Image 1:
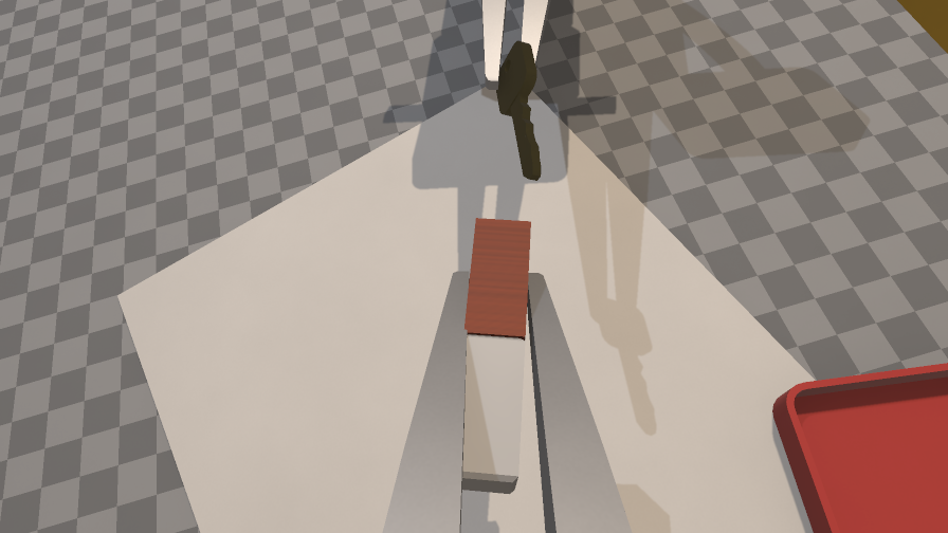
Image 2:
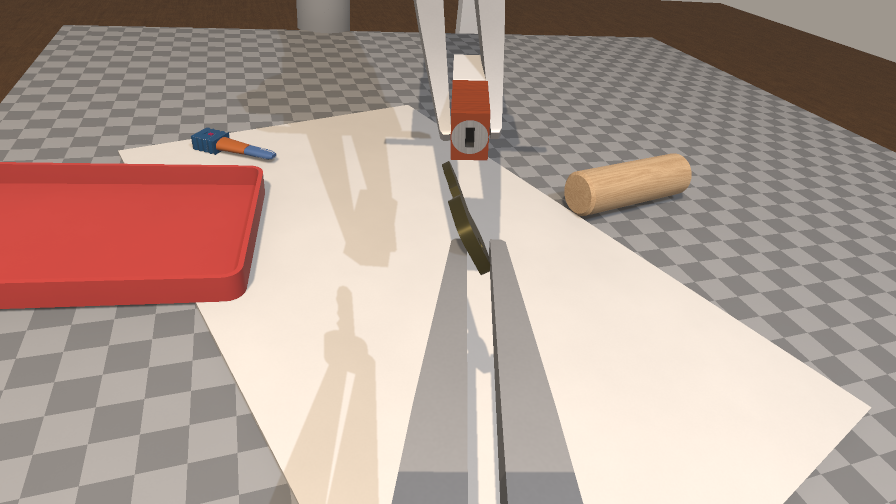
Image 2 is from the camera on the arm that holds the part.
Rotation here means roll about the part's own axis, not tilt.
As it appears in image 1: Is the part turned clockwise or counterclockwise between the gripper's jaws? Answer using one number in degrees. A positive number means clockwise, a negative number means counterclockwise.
24

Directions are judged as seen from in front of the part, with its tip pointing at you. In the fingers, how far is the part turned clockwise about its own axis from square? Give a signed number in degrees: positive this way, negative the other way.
24

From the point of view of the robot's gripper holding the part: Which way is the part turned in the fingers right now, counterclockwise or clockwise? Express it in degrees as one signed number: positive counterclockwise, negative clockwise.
24
